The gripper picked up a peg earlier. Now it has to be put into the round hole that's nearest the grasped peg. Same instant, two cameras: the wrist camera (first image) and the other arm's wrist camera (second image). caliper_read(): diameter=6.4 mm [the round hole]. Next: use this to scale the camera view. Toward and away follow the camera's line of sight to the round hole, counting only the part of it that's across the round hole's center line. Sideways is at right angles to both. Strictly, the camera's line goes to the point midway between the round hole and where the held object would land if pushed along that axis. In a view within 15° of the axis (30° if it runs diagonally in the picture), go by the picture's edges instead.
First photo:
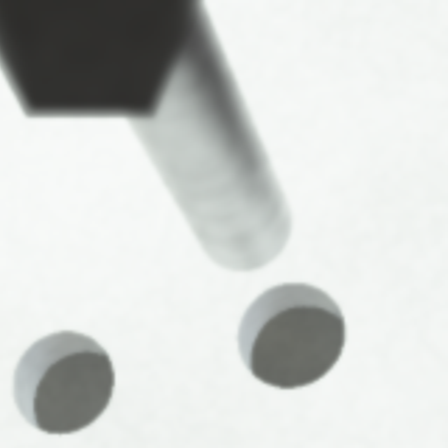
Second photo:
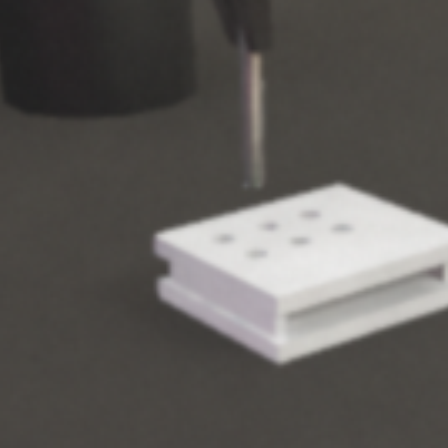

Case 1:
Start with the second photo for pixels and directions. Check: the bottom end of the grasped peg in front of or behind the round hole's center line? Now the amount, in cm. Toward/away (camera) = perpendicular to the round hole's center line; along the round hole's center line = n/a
0.07 cm in front
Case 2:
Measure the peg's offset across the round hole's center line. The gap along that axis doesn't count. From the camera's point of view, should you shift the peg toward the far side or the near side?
The far side
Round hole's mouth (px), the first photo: (291, 335)
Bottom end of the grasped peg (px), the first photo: (245, 226)
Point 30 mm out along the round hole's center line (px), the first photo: (186, 134)
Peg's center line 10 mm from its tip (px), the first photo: (206, 149)
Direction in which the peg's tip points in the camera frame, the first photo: [0.24, 0.11, 0.96]
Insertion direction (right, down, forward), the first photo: [0.24, 0.11, 0.96]
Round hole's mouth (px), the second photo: (255, 253)
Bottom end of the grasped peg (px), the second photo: (253, 184)
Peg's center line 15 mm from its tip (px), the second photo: (252, 117)
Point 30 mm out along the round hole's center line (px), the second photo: (251, 124)
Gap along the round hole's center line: 1.66 cm
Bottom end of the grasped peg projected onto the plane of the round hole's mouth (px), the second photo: (255, 254)
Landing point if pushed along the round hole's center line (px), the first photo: (294, 324)
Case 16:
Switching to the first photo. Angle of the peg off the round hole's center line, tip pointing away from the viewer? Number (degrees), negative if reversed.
0
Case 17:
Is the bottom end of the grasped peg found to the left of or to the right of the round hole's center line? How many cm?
0.05 cm right
